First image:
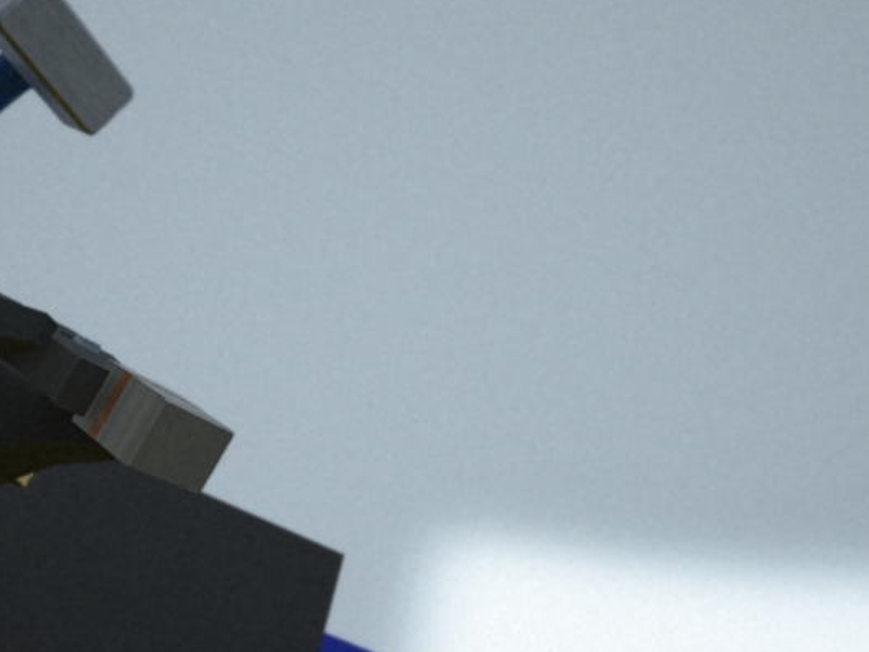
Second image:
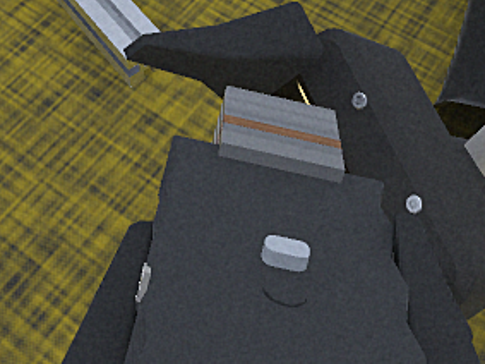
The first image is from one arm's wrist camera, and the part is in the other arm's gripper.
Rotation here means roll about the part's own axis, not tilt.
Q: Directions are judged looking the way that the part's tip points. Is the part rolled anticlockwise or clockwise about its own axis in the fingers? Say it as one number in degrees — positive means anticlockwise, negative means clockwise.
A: -16
